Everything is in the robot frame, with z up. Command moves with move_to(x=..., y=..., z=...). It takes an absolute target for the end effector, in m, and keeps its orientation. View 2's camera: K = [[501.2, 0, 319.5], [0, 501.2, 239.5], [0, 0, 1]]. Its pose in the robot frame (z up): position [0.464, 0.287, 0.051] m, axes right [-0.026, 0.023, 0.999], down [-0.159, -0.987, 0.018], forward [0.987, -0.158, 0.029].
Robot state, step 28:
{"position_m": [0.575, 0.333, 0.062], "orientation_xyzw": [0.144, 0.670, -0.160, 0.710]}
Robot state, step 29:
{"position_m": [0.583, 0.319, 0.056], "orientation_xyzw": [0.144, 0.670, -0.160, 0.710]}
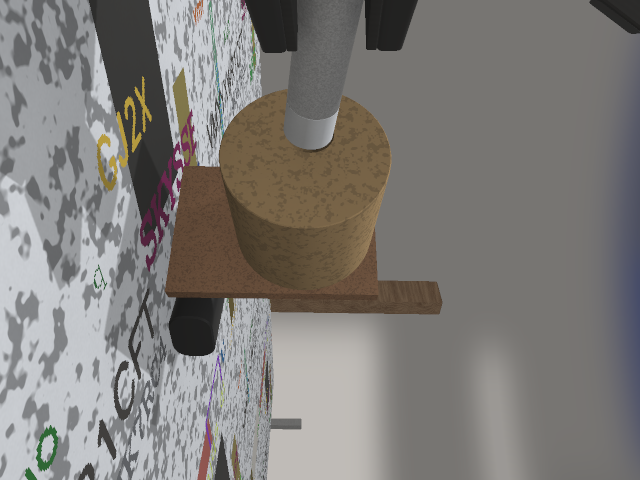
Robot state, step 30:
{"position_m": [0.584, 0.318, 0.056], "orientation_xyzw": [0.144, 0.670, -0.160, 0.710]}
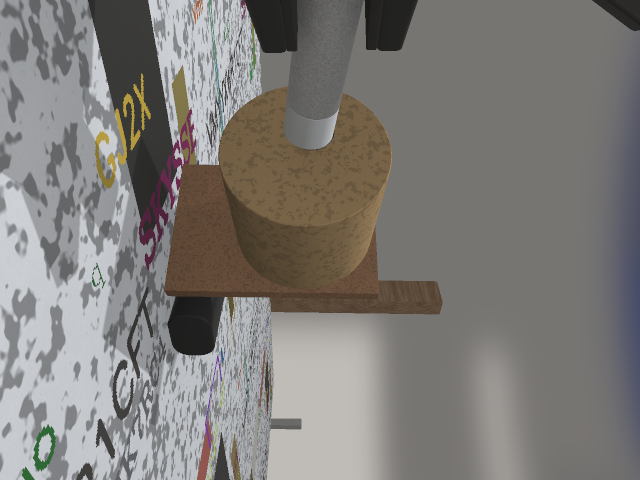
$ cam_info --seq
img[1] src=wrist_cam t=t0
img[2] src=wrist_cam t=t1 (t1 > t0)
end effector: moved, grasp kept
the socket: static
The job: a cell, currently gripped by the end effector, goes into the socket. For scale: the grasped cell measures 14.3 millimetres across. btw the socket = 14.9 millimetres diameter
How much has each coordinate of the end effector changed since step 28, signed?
[0.009, -0.015, -0.006]
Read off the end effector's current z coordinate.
0.056 m
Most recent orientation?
[0.144, 0.670, -0.160, 0.710]
